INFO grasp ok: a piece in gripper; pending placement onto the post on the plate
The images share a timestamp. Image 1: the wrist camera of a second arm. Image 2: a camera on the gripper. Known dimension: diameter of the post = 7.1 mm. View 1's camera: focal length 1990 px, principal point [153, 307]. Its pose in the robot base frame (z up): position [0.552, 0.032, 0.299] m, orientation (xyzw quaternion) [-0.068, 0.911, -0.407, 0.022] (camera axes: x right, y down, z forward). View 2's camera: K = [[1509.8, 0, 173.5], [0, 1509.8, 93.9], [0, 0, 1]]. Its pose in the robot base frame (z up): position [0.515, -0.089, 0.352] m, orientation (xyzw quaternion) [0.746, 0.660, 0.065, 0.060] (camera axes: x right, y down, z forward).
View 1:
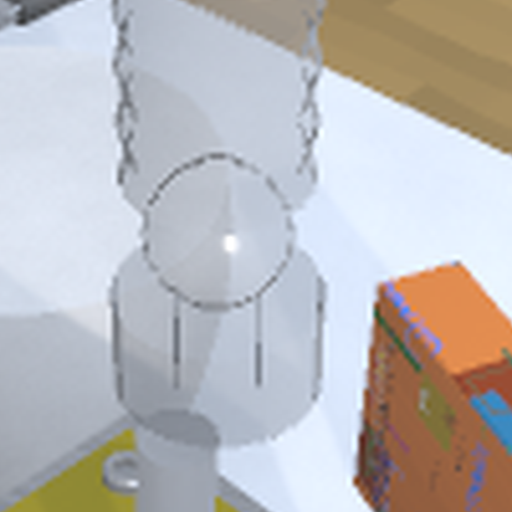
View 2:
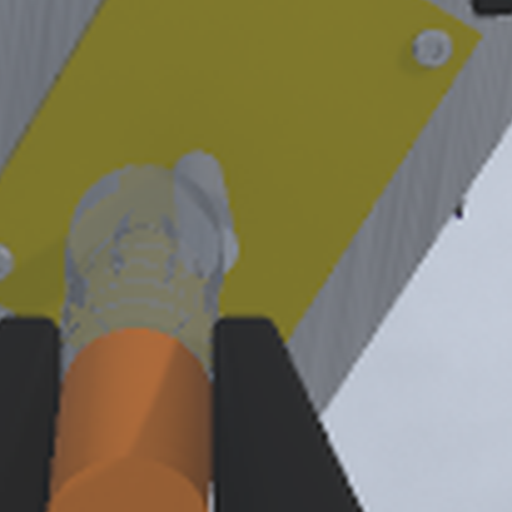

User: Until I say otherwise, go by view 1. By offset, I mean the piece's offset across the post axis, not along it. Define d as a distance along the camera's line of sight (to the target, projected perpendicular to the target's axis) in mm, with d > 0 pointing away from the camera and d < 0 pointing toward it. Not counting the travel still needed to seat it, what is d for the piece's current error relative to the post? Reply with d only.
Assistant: 7

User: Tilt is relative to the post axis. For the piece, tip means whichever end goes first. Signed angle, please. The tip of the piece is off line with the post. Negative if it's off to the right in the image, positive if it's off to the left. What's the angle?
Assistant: -2°

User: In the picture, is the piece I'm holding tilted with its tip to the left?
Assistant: No

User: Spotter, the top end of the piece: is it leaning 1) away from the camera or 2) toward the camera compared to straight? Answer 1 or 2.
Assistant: 1

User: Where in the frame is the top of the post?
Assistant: [177, 438]

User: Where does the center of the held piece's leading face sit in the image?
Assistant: [217, 378]

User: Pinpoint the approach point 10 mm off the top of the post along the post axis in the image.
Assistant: [180, 353]

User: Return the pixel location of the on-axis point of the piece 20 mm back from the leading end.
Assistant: [217, 197]

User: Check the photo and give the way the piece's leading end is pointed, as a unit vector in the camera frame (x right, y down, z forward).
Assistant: [0.02, 0.76, 0.65]

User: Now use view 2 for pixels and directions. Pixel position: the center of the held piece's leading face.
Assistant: [145, 237]

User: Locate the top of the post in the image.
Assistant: [208, 249]

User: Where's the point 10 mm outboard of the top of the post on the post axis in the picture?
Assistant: [212, 273]

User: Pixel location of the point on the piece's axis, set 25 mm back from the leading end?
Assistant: [141, 312]

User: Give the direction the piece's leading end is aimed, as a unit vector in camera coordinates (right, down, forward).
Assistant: [0.00, -0.22, 0.98]

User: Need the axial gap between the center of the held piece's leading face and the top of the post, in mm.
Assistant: 1

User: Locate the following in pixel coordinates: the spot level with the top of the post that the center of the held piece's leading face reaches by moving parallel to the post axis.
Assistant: [145, 236]

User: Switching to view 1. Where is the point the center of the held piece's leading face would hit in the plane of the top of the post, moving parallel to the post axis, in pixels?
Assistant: [217, 383]
